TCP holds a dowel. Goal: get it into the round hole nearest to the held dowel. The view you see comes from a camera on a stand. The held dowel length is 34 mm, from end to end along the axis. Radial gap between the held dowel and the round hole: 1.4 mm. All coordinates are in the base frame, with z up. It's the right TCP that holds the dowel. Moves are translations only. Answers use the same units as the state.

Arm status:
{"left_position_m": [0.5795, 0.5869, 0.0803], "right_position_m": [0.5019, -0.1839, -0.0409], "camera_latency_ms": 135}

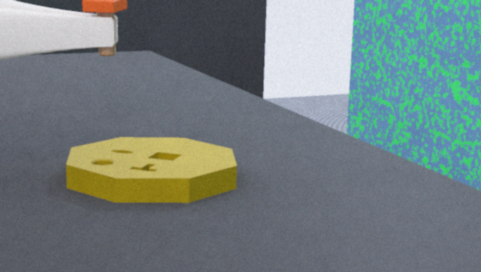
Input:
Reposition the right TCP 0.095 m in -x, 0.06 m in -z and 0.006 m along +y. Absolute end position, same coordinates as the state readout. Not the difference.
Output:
[0.4069, -0.1779, -0.1009]
